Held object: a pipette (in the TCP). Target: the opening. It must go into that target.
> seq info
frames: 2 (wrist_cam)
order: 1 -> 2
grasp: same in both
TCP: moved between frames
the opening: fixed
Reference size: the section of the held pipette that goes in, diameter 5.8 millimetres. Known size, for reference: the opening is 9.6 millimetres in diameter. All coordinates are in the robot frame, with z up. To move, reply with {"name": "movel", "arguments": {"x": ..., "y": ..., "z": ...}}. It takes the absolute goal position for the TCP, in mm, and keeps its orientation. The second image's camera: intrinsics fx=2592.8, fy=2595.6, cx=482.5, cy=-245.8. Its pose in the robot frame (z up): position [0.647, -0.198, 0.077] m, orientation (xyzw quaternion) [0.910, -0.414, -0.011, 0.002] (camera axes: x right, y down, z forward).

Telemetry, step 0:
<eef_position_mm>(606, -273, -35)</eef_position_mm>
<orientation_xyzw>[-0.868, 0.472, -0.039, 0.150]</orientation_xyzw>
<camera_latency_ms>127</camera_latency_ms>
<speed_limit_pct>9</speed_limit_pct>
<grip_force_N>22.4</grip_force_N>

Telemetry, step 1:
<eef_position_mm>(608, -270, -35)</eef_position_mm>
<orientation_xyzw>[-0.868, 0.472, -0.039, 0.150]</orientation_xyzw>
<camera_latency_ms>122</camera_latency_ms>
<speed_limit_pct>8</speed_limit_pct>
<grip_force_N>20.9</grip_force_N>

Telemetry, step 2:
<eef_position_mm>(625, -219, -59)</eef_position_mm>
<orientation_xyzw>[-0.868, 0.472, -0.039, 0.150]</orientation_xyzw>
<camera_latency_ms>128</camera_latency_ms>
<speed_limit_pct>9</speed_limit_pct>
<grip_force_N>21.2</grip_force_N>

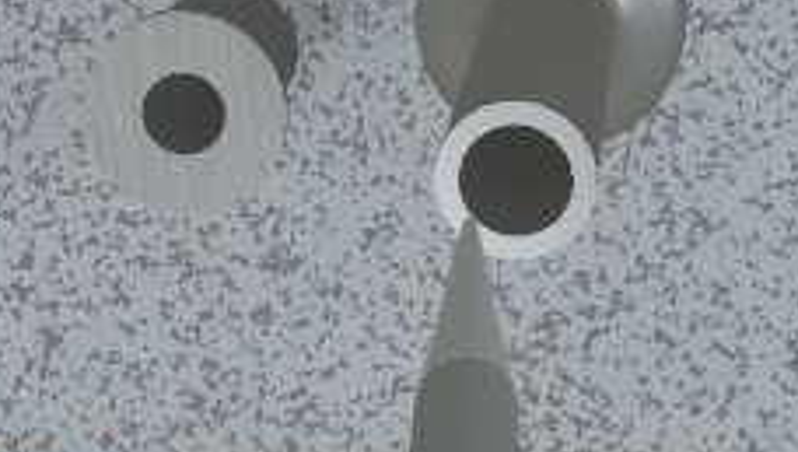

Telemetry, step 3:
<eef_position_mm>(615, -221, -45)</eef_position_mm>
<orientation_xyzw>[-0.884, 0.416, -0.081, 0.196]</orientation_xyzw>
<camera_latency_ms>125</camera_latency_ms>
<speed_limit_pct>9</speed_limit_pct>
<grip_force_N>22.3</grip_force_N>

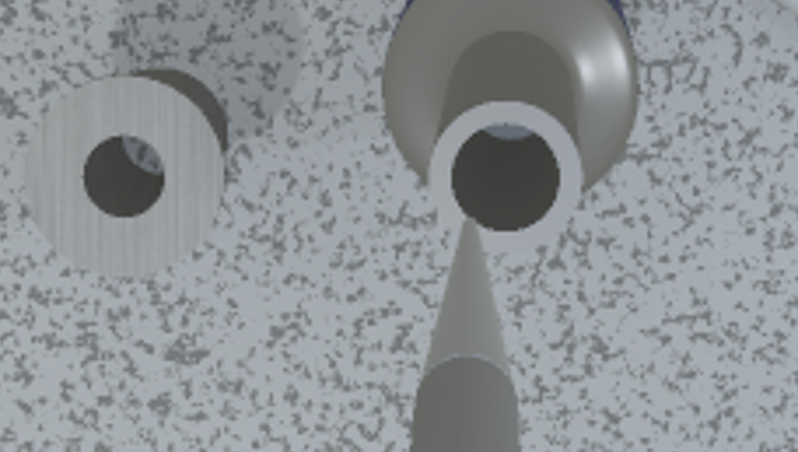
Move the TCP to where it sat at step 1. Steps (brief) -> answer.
Now at (615, -221, -45)
Move by (-7, -49, 10)
x: 615 - 7 = 608
y: -221 - 49 = -270
z: -45 + 10 = -35
Answer: {"name": "movel", "arguments": {"x": 608, "y": -270, "z": -35}}
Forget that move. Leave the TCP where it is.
{"name": "movel", "arguments": {"x": 615, "y": -221, "z": -45}}
